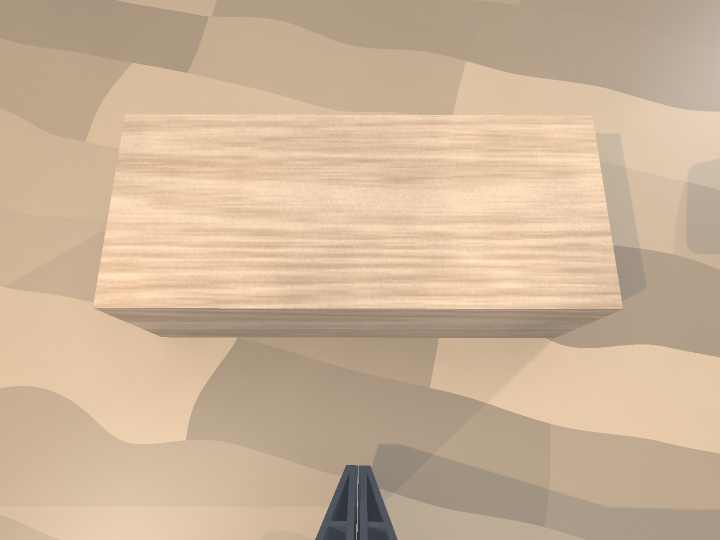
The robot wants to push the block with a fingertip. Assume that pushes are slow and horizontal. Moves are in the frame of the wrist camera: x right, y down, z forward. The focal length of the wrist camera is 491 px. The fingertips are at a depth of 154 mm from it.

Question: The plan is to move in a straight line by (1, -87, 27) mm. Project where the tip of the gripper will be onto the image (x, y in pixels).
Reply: (359, 218)

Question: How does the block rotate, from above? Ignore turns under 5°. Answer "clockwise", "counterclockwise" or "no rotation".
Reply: no rotation

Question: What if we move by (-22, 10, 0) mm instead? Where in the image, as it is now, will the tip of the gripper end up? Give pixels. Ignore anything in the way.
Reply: (286, 519)

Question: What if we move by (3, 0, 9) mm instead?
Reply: (367, 475)

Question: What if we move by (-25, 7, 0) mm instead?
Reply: (278, 510)
